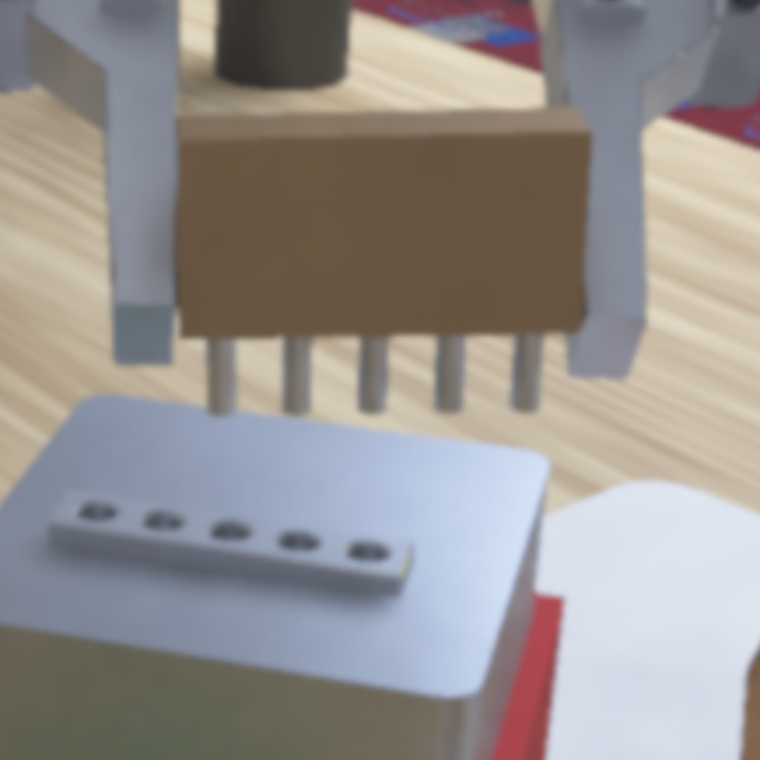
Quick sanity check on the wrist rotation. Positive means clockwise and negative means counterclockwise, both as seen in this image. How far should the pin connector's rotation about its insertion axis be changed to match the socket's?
15°
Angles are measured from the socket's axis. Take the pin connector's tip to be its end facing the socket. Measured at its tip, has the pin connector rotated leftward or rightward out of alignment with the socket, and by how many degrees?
Rightward, 3°
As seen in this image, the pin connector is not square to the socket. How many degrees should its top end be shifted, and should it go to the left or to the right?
3 degrees, to the right
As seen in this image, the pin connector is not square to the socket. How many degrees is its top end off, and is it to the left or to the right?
3 degrees, to the left
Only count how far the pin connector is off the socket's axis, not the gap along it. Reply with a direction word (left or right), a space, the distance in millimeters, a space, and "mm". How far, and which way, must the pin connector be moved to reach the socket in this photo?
left 14.8 mm
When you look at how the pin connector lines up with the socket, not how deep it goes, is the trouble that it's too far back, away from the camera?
No
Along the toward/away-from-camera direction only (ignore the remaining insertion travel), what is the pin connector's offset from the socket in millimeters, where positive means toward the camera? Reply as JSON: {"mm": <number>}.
{"mm": 12.8}
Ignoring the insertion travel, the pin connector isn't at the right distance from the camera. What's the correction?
Move it farther from the camera.
